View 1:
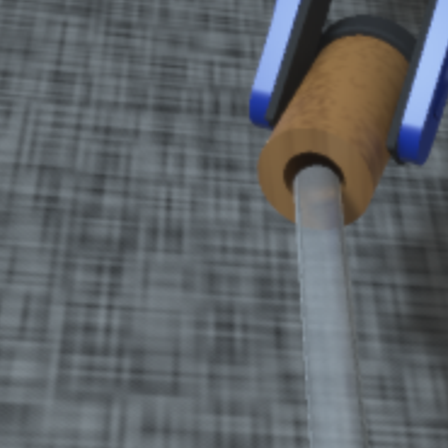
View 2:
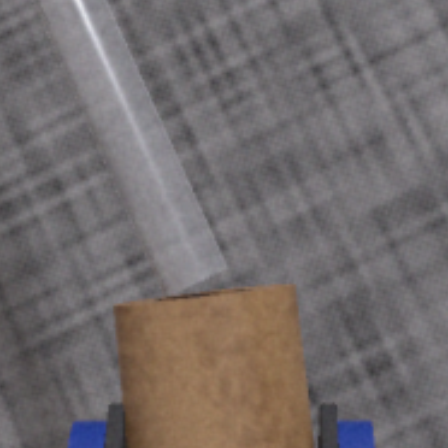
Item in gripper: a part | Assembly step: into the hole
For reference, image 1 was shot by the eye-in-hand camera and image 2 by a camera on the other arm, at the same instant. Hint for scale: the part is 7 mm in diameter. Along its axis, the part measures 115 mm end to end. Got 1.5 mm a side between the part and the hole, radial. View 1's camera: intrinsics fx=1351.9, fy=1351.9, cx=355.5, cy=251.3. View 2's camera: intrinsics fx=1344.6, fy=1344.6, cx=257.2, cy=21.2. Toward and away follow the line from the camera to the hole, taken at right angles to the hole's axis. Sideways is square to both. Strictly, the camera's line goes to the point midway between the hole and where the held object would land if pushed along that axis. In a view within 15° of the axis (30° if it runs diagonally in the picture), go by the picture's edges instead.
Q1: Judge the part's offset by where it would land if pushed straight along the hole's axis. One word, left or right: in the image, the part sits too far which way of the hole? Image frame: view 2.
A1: left
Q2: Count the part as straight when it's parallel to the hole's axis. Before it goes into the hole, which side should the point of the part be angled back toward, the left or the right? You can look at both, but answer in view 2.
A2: It should be angled back toward the left.
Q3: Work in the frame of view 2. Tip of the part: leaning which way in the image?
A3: Right
